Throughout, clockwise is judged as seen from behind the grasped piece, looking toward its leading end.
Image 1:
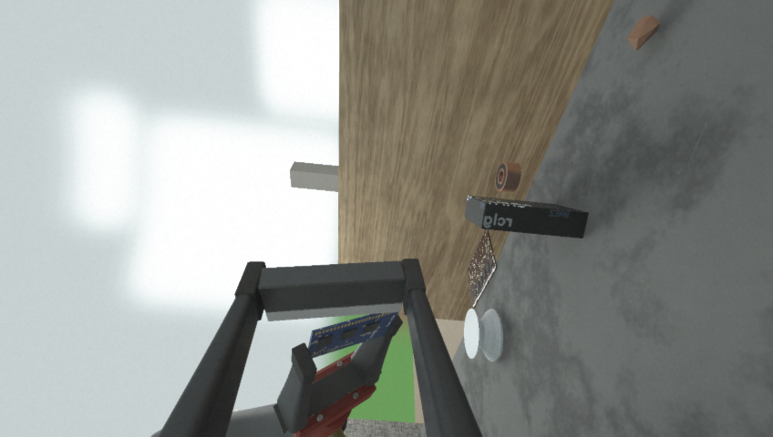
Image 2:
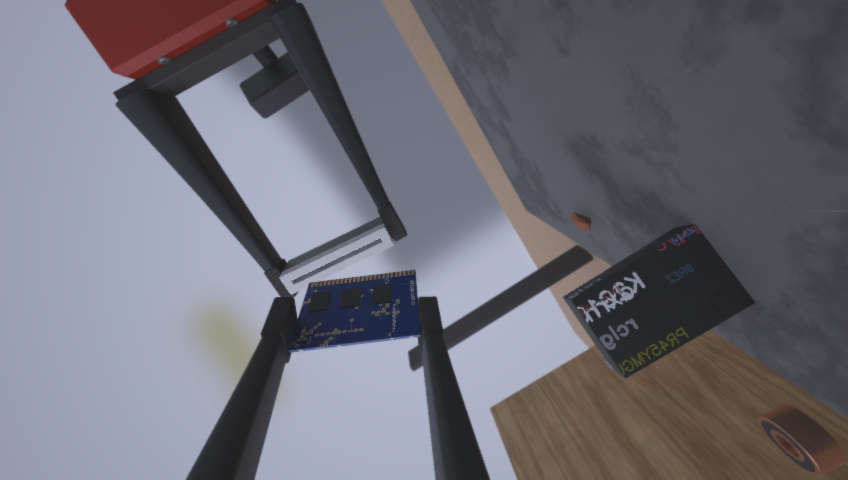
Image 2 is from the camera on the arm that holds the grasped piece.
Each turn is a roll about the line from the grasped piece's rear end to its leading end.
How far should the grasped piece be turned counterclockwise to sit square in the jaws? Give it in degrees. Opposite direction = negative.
-10
